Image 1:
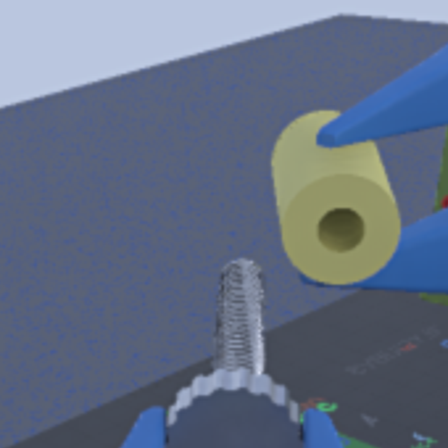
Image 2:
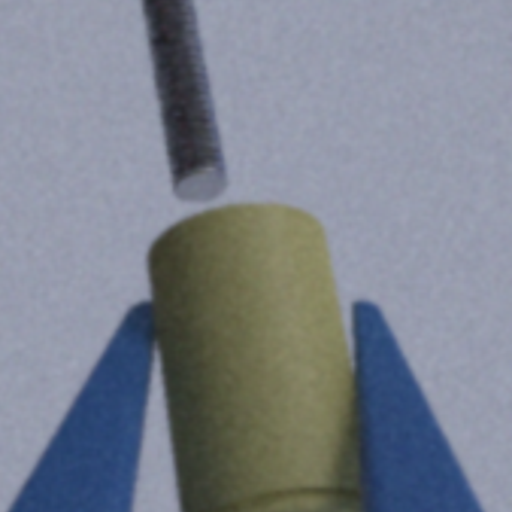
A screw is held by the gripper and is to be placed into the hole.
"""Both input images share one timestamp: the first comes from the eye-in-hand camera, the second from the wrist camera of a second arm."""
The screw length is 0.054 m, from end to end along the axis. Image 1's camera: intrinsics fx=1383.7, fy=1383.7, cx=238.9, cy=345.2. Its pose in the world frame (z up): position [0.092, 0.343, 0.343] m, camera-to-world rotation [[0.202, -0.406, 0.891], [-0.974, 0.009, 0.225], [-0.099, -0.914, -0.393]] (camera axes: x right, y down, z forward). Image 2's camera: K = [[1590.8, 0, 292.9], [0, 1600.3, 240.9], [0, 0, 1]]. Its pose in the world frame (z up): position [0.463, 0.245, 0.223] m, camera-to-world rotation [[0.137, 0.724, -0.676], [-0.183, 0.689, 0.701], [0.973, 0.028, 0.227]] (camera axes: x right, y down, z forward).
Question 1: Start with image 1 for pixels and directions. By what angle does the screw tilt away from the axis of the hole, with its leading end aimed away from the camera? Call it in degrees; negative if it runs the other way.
0
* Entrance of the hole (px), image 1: [341, 230]
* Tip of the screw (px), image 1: [242, 279]
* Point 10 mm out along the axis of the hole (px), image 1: [346, 251]
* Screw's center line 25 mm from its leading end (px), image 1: [239, 348]
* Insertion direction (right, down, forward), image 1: [-0.03, -0.46, 0.89]
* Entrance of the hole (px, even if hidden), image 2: [236, 250]
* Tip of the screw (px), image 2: [201, 188]
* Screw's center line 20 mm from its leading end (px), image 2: [180, 74]
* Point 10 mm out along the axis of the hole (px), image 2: [225, 180]
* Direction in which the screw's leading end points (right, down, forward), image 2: [0.18, 0.83, -0.53]
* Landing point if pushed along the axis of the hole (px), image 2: [222, 323]
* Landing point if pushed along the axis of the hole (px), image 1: [239, 232]

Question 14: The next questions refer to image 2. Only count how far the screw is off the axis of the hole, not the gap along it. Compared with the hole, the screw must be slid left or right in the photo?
Right

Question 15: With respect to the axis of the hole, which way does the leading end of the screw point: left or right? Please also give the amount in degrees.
1 degree right
